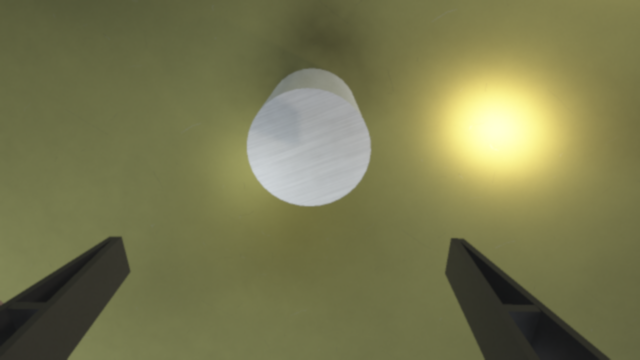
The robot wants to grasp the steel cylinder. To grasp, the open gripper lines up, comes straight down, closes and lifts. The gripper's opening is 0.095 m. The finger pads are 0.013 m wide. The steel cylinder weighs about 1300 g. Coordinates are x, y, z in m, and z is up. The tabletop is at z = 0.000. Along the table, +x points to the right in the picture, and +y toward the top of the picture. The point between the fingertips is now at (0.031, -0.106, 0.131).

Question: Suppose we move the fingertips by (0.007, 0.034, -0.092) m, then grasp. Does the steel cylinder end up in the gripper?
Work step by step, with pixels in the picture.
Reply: Open fingertips: (217, 87) and (411, 87)
Their height above the table: 0.039 m
Way in: clear.
The fingers overlap it by 0.030 m from their tips.
They meet a corner or a slope.
That's too steep for friction to hold.
Answer: No
